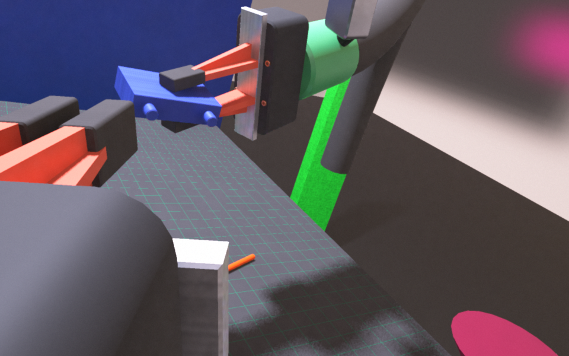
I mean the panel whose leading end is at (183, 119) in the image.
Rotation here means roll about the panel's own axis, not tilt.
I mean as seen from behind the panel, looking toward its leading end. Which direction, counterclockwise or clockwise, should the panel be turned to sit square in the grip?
Clockwise

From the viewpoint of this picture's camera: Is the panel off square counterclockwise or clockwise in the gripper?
Clockwise
